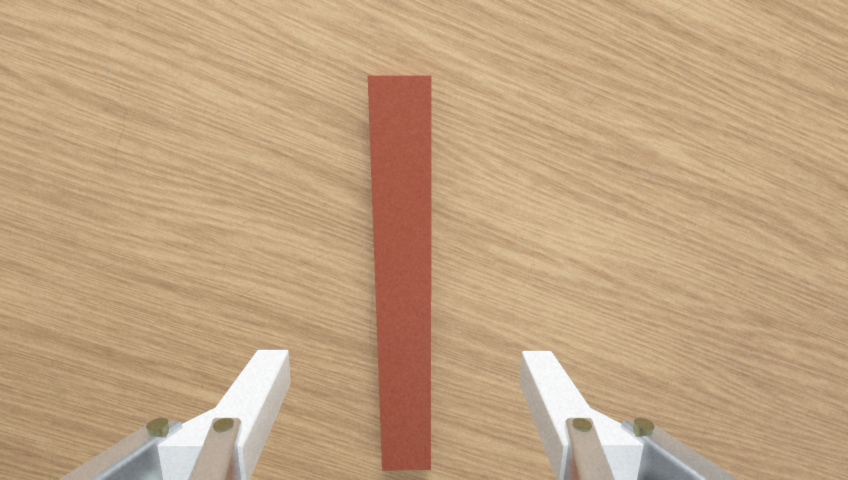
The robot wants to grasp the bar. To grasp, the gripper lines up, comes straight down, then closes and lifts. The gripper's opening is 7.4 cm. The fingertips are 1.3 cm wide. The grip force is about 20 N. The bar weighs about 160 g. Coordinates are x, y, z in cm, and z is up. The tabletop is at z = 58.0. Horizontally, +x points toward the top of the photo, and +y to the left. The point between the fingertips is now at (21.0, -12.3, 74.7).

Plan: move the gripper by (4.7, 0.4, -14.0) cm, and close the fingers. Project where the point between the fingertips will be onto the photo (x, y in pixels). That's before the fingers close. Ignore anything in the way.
(400, 164)

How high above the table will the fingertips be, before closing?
2.7 cm

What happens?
The fingers miss it, and close on air.

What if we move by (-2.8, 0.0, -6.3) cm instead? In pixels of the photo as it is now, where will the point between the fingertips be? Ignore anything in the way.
(407, 347)

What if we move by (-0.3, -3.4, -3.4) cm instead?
(493, 325)

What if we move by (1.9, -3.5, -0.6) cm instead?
(514, 304)

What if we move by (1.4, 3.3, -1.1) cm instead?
(306, 314)

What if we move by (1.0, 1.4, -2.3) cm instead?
(367, 307)

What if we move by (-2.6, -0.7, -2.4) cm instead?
(425, 393)

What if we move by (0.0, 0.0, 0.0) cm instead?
(405, 367)

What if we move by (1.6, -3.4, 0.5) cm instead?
(519, 327)
